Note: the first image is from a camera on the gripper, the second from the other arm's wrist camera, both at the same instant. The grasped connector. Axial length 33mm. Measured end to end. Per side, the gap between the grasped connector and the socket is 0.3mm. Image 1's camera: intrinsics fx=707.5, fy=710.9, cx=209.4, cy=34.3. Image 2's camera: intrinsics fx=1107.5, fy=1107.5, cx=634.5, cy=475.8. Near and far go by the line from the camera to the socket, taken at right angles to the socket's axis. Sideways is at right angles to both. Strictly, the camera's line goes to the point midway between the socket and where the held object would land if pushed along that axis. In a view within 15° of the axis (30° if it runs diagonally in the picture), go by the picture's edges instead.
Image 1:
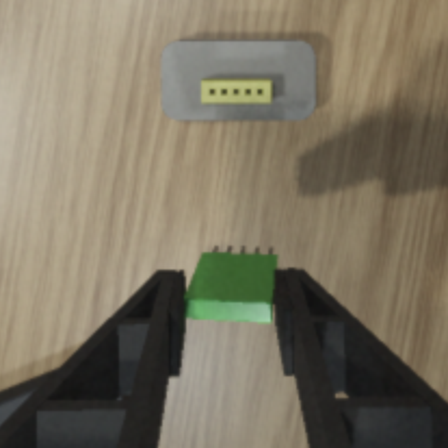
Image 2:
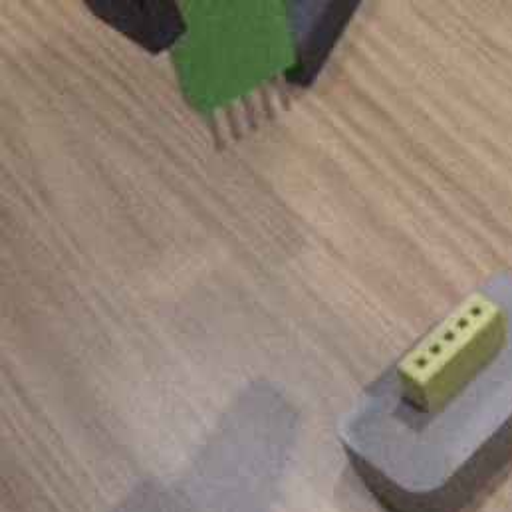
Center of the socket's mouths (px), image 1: (236, 92)
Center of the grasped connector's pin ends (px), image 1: (243, 248)
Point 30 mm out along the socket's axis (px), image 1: (239, 103)
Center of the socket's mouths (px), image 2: (448, 336)
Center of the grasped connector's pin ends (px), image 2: (254, 129)
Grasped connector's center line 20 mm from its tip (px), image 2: (222, 15)
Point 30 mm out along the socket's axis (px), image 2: (421, 222)
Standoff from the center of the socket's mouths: 26.4 mm
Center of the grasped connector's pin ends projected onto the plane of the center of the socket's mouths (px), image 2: (296, 235)
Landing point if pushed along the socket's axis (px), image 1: (240, 219)
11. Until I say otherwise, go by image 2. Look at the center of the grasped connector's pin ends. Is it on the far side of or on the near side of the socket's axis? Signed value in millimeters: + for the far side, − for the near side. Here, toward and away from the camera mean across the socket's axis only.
31.2
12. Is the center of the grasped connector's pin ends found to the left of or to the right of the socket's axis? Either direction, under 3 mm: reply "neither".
Left
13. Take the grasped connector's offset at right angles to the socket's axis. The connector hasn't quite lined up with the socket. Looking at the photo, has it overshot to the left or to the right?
It has overshot to the left.
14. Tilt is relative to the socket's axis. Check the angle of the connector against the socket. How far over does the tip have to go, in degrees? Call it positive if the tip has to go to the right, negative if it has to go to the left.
+4°
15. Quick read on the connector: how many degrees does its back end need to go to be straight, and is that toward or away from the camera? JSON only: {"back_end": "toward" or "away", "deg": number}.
{"back_end": "toward", "deg": 8}
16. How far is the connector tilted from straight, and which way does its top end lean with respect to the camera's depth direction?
8 degrees, top end away from the camera
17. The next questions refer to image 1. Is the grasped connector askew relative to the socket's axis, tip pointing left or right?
Right
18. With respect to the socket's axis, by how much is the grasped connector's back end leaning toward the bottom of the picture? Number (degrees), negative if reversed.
5
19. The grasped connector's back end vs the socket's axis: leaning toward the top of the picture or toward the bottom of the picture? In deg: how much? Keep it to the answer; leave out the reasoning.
Down, 5°
